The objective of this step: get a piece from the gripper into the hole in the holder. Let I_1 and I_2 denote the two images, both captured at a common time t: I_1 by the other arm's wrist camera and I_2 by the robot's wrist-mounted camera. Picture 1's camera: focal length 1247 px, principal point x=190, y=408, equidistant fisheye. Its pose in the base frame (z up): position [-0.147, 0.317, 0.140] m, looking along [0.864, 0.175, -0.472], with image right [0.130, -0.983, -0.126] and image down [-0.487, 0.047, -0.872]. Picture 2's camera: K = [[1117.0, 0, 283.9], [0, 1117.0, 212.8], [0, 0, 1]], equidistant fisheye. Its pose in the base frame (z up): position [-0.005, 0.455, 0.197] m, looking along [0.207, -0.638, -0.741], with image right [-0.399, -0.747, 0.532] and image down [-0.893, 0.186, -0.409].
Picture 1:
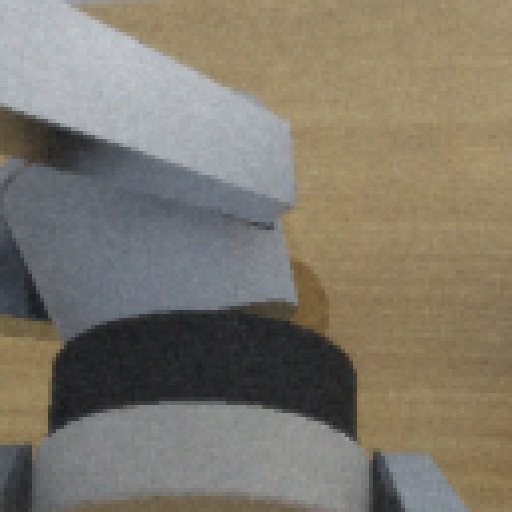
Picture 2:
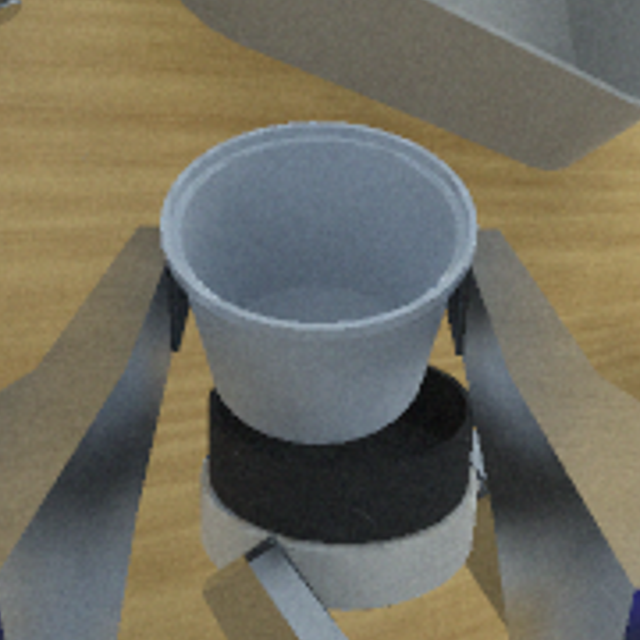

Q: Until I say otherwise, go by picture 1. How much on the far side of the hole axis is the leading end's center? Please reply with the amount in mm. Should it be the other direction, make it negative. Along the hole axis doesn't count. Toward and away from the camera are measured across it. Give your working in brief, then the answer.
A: Picture 1: leading end at x=189, y=344, hole at x=203, y=379
Picture 2: leading end at x=317, y=360, hole at x=341, y=401
Let g be the gap along the axis, d the offset away from picture 1's camera, and s the offset to the right in picture 1
s ≈ -2.2 mm
In picture 1 it looks 4.9 mm out along the axis: 0.91 g - 0.41 d = 4.9
In picture 2 it looks -3.9 mm across the axis (right is positive): -0.83 d + 0.56 s = -3.9
Solving: g = 6.8 mm, d = 3.2 mm
So: 3.2
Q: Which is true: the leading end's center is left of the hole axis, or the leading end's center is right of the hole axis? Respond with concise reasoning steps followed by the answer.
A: Leading end at x=189, y=344, hole at x=203, y=379
Gap along the axis ≈ 6.9 mm
Pushed straight in, it lands at x=187, y=389
Its miss has a component of 15.8 px left
Scale that way ≈ 7.32 px/mm
Offset = 15.8 / 7.32 = 2.2 mm
So: left
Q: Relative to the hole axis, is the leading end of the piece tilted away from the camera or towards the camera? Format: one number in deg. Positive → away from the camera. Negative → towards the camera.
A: 14
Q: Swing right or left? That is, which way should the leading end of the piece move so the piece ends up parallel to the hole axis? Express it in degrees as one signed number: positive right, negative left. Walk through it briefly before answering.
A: Leading end at x=189, y=344
20 mm back along its center line: x=146, y=215
If it were straight, that would be at x=192, y=222
The difference has a component of 45.1 px left
At about 6.87 px/mm, that's 45.1 / 6.87 = 6.6 mm
Its rear end leans asin(6.6 / 20) = 19° that way, so its leading end points right
So: -19
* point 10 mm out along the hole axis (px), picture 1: x=205, y=314
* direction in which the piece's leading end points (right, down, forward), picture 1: [0.30, 0.94, -0.15]
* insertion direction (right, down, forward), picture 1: [-0.03, 0.92, -0.39]
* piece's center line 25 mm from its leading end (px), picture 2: x=318, y=236
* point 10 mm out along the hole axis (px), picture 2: x=344, y=342
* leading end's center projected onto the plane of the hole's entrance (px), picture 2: x=316, y=400
